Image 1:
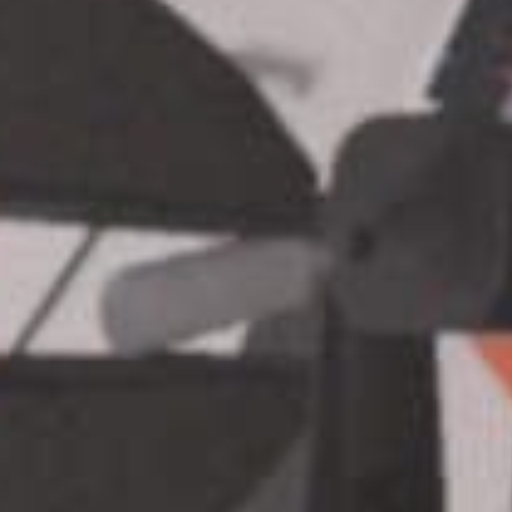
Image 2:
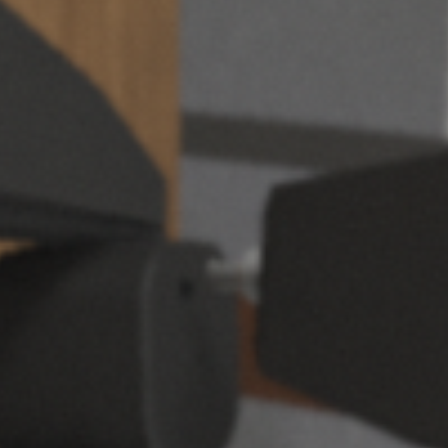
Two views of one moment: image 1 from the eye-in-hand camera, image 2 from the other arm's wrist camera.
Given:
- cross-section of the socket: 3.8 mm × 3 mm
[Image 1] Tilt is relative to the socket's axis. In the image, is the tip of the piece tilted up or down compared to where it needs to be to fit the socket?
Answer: up
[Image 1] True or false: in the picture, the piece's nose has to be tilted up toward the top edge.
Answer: False
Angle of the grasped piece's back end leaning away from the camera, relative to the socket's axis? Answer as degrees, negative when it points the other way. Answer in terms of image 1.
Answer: -6
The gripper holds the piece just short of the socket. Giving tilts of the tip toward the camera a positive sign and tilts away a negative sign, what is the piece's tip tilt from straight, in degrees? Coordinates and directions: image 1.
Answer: -6°
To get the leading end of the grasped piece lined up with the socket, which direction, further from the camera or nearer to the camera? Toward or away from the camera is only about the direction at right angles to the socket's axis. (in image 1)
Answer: Nearer
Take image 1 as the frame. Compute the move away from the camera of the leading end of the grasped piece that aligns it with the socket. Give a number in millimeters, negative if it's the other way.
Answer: -1.8
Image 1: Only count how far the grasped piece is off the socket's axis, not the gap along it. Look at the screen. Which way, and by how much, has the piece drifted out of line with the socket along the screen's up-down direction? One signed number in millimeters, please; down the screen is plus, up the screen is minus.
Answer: +1.9 mm
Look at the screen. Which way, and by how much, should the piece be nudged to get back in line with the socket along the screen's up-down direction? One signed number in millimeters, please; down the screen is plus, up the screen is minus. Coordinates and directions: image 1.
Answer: -1.9 mm
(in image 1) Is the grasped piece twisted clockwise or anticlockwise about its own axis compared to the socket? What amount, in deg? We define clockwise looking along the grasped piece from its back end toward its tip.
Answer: Unclear from this view: probably between 28° clockwise and 7° anticlockwise. I'd look again from closer, or from another side.
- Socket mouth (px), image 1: (359, 243)
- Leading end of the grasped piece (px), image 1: (320, 258)
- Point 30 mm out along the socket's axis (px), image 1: (152, 225)
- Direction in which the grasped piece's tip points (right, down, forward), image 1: [0.61, -0.18, 0.77]
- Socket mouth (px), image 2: (186, 291)
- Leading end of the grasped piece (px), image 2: (216, 271)
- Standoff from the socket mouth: 4.1 mm
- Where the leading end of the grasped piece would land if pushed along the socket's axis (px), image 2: (178, 272)
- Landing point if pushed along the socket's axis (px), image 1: (345, 260)
